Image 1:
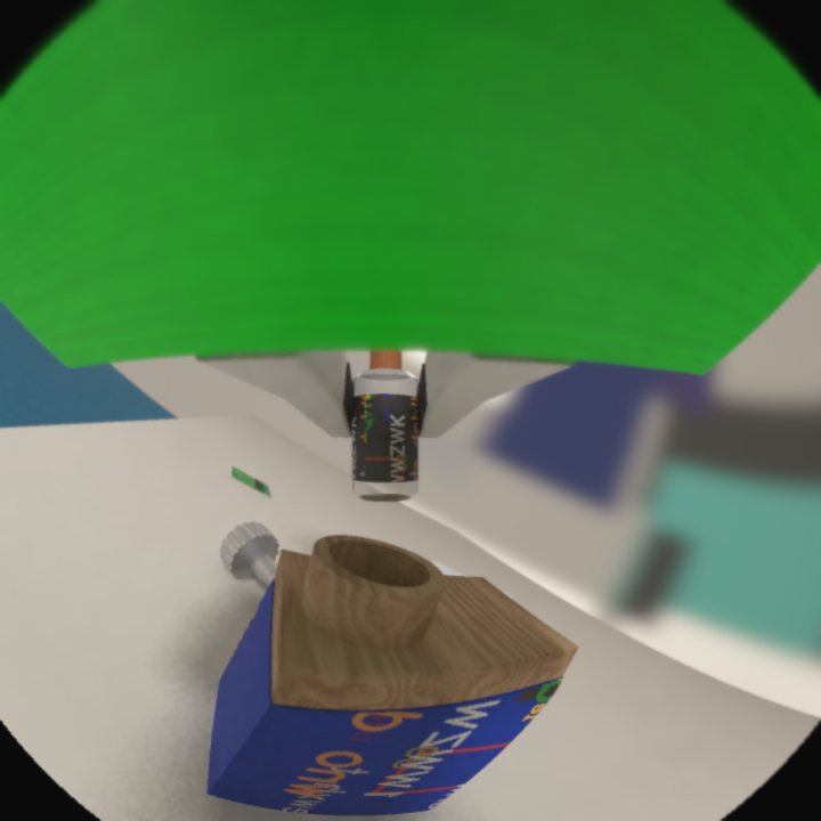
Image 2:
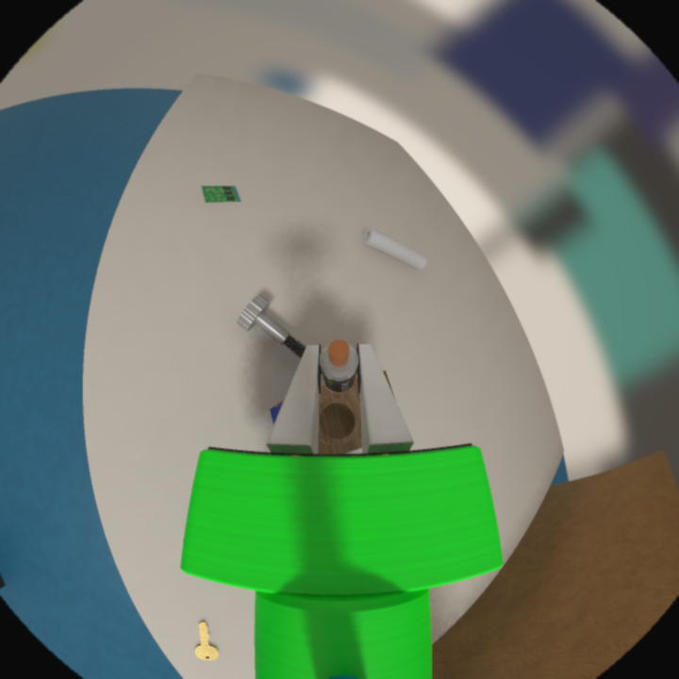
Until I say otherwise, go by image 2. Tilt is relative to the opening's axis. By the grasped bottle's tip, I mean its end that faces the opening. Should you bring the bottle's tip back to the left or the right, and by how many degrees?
The left, 16°
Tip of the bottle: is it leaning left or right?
Right.
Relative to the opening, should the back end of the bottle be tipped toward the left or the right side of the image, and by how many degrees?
Toward the right side, 16 degrees
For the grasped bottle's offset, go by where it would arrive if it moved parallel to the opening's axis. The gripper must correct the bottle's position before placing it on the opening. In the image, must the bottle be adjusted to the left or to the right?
To the right
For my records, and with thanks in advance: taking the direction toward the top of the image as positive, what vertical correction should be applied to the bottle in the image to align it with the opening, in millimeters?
-26.7 mm
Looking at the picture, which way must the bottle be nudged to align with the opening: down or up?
Down
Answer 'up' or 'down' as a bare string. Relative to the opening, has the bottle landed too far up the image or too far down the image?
up
